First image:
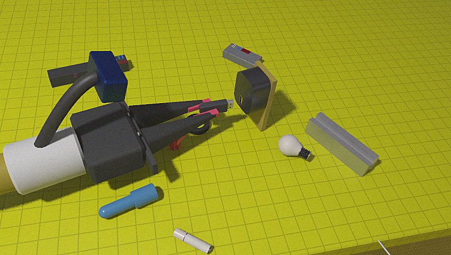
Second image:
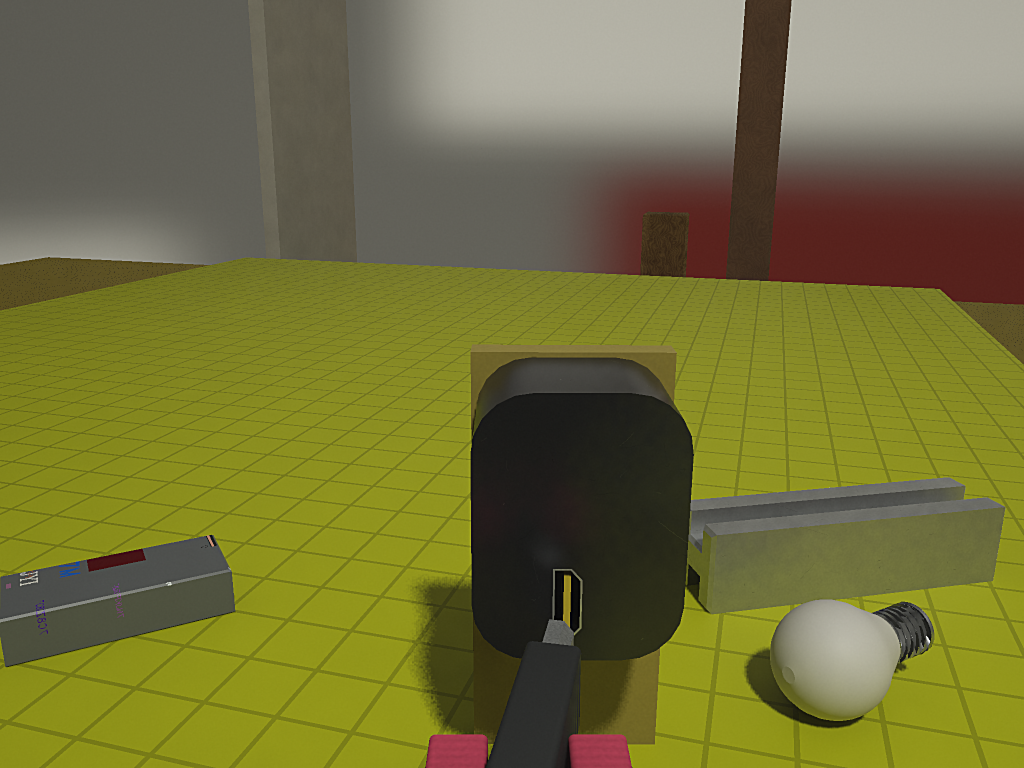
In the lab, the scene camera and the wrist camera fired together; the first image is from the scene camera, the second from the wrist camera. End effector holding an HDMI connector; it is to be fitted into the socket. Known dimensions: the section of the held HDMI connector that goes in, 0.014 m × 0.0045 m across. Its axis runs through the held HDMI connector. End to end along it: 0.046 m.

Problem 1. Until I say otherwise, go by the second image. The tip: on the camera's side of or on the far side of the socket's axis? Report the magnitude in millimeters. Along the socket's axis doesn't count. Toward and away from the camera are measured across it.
far side, 4 mm

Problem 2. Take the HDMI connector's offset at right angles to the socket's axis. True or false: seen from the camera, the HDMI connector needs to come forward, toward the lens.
True

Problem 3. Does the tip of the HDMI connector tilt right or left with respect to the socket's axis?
right

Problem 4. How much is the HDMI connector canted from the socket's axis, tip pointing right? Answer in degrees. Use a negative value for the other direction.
+12

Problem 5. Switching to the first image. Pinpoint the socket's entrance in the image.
(240, 100)

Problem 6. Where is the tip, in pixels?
(233, 104)

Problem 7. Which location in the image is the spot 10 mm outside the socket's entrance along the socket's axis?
(234, 102)

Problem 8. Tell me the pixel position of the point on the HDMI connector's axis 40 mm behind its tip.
(204, 109)

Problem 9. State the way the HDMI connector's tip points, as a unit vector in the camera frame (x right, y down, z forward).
[0.95, -0.18, 0.25]

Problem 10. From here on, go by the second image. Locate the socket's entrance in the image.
(567, 604)

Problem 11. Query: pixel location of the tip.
(561, 653)

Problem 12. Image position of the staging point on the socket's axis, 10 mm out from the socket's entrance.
(570, 632)

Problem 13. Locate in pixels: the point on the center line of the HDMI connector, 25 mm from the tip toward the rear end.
(537, 745)

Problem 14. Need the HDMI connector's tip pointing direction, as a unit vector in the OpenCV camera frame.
[0.20, -0.28, 0.94]

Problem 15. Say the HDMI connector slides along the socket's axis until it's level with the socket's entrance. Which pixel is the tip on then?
(558, 622)

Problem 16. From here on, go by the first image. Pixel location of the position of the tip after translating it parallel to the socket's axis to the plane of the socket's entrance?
(239, 101)

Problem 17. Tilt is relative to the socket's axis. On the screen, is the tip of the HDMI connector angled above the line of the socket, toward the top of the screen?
No

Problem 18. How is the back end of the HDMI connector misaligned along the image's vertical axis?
Tilted up

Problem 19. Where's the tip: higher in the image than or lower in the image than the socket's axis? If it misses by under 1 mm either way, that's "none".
lower

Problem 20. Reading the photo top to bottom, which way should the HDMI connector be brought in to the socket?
Toward the top
